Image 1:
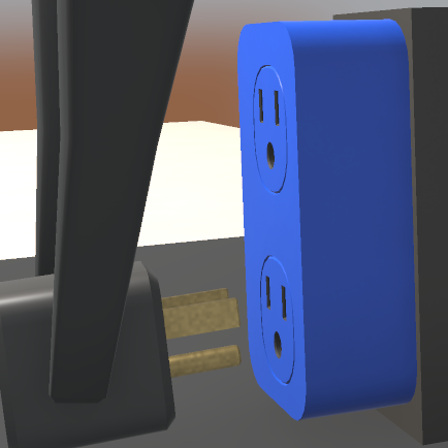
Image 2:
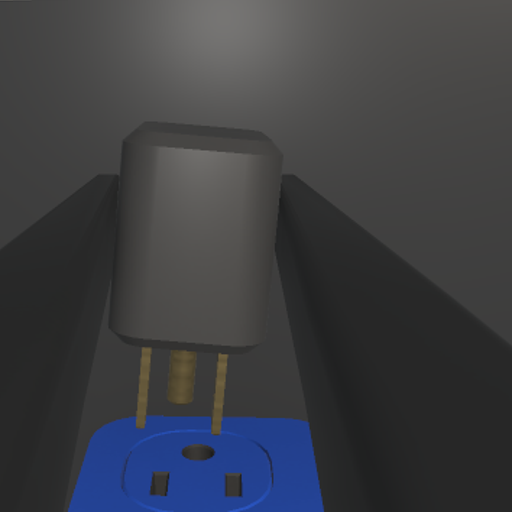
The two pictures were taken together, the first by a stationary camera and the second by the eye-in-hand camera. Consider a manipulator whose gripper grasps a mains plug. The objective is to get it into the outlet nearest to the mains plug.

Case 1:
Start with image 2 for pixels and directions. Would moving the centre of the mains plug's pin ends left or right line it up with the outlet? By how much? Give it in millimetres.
right, 3.3 mm

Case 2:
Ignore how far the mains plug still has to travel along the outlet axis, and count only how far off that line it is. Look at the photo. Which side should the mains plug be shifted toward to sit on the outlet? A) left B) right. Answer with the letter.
B
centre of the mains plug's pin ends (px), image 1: [236, 329]
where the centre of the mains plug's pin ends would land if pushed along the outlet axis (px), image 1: [280, 323]
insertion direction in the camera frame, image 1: [0.92, -0.06, 0.38]

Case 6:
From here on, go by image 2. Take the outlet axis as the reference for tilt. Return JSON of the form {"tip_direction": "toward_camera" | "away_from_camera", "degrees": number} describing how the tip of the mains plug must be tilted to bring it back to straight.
{"tip_direction": "away_from_camera", "degrees": 4}
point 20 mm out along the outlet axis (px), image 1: [190, 330]

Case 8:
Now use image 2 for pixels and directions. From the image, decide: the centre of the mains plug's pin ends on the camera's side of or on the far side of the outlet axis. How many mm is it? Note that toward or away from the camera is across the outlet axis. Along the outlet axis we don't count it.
far side, 0.3 mm
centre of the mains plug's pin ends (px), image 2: [178, 413]

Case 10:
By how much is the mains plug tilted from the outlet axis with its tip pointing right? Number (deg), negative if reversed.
-5
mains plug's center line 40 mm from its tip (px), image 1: [50, 361]
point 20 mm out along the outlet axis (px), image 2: [197, 362]
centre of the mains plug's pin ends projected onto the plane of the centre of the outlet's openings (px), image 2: [178, 467]
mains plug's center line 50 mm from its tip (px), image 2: [203, 132]
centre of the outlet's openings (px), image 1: [276, 319]
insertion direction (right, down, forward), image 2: [0.00, 0.99, 0.17]
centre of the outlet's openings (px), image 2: [197, 468]
